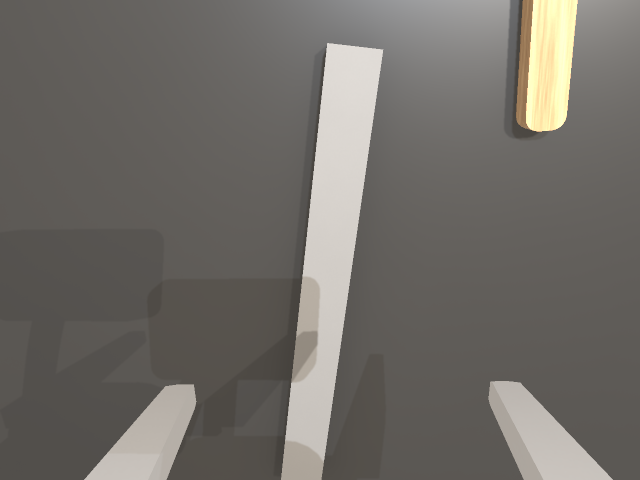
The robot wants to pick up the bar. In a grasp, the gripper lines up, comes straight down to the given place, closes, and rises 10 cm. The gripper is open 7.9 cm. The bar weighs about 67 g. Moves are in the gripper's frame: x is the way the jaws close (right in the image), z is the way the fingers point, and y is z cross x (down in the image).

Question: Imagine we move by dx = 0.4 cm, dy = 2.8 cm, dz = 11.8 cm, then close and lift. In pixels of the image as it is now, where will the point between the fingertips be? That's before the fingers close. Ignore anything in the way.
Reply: (345, 292)

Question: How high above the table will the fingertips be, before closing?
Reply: 0.9 cm

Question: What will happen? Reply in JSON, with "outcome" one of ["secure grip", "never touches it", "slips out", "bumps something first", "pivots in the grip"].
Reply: {"outcome": "secure grip"}
